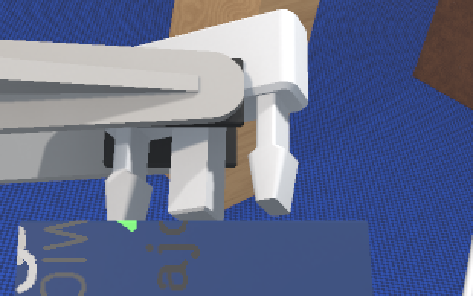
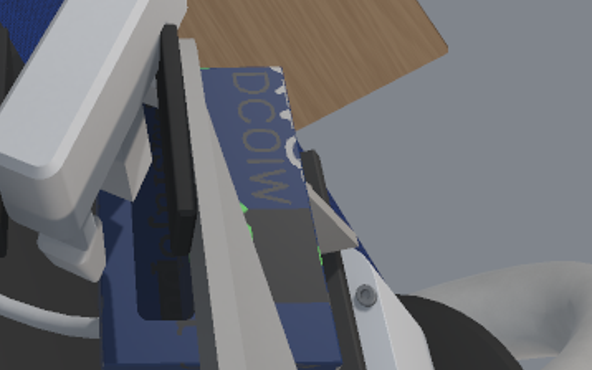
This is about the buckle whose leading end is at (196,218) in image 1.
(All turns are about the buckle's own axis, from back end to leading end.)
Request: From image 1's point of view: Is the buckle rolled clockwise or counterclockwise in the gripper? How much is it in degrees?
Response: 27.1° counterclockwise
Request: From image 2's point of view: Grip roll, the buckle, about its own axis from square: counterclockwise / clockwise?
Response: Clockwise
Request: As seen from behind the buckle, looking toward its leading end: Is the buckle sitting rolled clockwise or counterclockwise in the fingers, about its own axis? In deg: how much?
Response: 27.1° clockwise
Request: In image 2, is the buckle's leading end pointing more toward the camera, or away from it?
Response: Away
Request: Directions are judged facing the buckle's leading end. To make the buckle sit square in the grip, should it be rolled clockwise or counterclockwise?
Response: Clockwise
